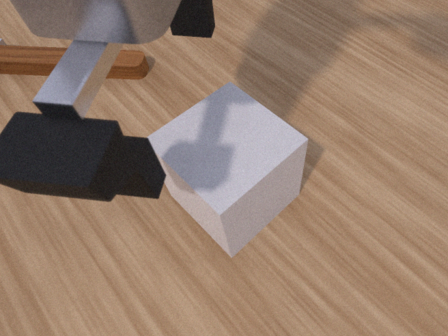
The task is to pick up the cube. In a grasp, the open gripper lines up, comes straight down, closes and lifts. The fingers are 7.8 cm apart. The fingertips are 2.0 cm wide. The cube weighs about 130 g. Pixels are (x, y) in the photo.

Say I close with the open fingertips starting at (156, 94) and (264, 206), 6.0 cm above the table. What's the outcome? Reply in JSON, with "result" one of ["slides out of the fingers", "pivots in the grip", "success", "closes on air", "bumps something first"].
{"result": "closes on air"}
